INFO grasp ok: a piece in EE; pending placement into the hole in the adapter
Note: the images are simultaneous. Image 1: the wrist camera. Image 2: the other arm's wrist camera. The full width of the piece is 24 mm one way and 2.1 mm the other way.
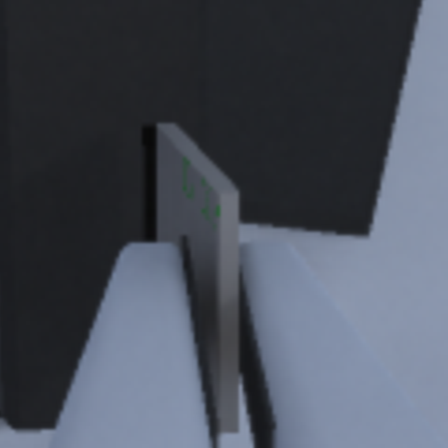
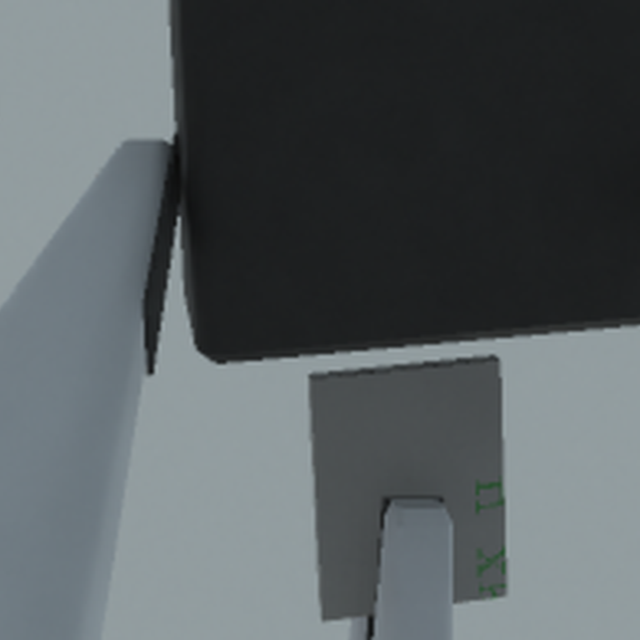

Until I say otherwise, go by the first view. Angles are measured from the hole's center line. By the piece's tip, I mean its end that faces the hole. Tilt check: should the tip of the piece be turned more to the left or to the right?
left
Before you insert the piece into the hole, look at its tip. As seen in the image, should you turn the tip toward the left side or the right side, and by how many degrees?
The left side, 4 degrees
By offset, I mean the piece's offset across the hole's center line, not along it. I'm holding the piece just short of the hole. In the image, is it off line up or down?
up
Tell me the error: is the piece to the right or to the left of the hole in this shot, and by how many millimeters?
To the left, 1.0 millimeters
